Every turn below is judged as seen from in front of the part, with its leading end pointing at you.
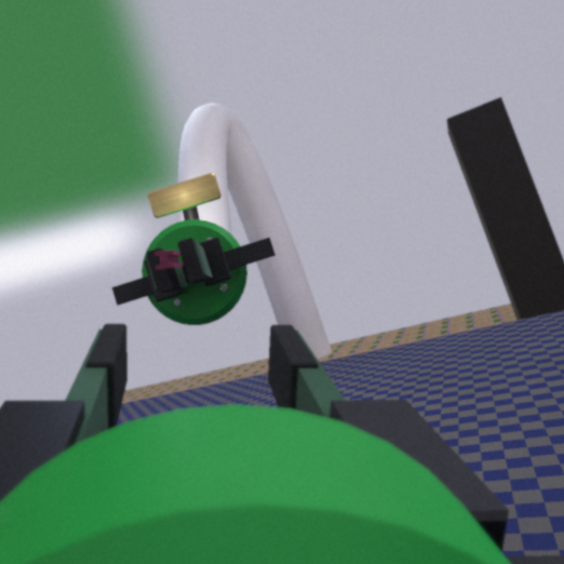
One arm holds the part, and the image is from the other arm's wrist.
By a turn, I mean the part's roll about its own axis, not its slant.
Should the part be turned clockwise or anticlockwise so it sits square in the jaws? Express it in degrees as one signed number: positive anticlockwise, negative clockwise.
11

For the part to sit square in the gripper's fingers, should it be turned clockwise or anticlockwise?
anticlockwise
